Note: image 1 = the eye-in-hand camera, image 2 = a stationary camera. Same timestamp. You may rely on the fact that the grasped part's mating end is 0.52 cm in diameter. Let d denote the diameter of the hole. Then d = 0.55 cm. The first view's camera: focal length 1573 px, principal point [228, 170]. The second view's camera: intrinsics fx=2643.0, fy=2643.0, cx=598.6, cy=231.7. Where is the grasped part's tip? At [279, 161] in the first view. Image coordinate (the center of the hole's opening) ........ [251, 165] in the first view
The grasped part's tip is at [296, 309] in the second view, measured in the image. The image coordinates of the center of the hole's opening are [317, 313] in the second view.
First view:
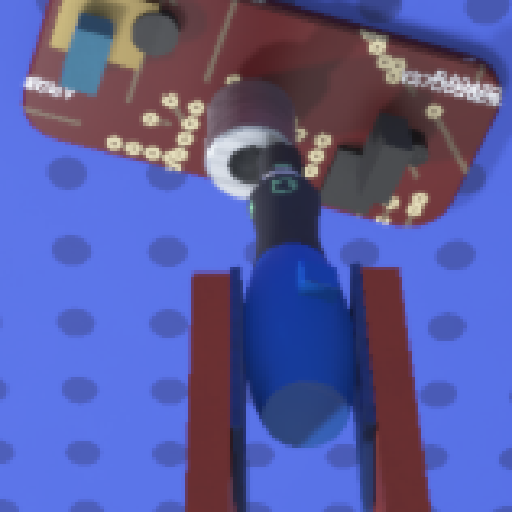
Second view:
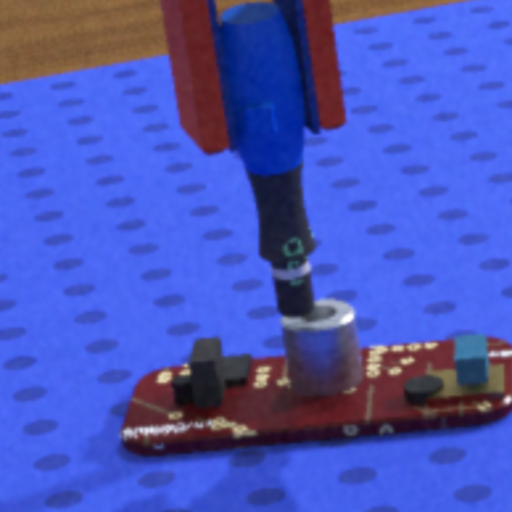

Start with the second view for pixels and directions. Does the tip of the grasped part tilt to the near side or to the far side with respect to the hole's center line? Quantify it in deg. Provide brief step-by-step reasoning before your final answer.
If it were straight, the grasped part would be seen about 68° from end-on
It's seen about 63° from end-on
Its back end leans 68 - 63 = 5° to the near side, so its tip points to the far side
So: Far side, 5 degrees

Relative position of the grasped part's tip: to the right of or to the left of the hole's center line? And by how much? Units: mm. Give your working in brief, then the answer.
Tip at [296, 309], hole at [317, 313]
Gap along the axis ≈ 2.2 mm
Pushed straight in, it lands at [298, 323]
Its miss has a component of 19.4 px left
Scale that way ≈ 7.32 px/mm
Offset = 19.4 / 7.32 = 2.7 mm
So: Left, 2.7 mm

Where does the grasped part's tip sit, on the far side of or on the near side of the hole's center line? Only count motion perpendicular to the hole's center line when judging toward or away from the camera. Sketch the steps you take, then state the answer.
The second view: tip at [296, 309], hole at [317, 313]
The first view: tip at [279, 161], hole at [251, 165]
Let g be the gap along the axis, d the offset away from the second view's camera, and s the offset to the right in the second view
s ≈ -2.7 mm
In the second view it looks 1.0 mm out along the axis: 0.92 g + 0.38 d = 1.0
In the first view it looks -0.4 mm out along the axis: 0.58 g + 0.8 d - 0.16 s = -0.4
Solving: g = 2.2 mm, d = -2.6 mm
So: Near side

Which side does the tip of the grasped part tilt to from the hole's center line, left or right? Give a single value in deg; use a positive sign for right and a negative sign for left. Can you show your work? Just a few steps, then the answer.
Tip at [296, 309]
30 mm back along its center line: [265, 108]
If it were straight, that would be at [267, 101]
The difference has a component of 2.9 px left
At about 7.62 px/mm, that's 2.9 / 7.62 = 0.4 mm
Its back end leans asin(0.4 / 30) = 1° that way, so its tip points right
So: 1

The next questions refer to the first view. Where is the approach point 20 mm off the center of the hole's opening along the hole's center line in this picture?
[253, 278]

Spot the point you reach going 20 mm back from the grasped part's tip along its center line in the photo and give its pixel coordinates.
[290, 262]

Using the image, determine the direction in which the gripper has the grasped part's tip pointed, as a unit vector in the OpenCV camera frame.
[-0.02, -0.51, 0.86]

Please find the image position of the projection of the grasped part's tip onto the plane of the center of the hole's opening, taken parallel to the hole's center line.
[279, 150]

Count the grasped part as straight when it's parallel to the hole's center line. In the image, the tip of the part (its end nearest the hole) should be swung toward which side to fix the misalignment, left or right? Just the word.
right

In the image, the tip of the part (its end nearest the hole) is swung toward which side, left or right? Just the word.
left

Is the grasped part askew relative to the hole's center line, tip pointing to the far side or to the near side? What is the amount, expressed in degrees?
Far side, 5 degrees

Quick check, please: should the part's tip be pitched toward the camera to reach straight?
Yes
